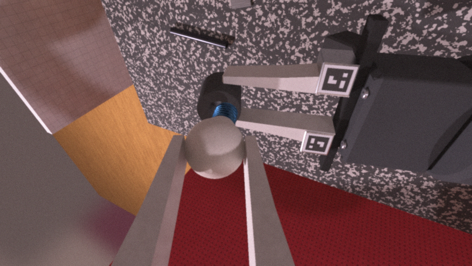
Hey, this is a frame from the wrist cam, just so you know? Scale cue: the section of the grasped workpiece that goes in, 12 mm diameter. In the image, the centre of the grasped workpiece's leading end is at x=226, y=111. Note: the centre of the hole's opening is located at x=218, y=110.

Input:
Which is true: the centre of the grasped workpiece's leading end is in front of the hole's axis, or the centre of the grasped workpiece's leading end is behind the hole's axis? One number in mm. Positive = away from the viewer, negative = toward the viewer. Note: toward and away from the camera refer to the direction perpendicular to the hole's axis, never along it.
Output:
-7.3
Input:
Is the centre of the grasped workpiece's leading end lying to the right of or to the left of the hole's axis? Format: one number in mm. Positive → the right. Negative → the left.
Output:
4.3
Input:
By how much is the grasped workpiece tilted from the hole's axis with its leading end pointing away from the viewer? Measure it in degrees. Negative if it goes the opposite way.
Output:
-1
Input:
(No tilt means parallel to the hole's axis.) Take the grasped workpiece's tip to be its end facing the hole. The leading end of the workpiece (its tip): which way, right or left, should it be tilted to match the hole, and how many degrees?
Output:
Left, 7°
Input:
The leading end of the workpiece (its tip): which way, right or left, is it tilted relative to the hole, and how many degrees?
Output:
Right, 7°
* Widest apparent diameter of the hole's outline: 22 px
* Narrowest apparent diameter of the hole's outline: 18 px
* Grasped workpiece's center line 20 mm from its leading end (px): x=218, y=137
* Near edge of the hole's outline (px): x=219, y=101
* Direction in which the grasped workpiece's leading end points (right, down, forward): [0.15, -0.64, 0.76]
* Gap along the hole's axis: 10.6 mm
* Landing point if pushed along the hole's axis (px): x=227, y=100
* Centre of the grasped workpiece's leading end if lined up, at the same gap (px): x=217, y=121
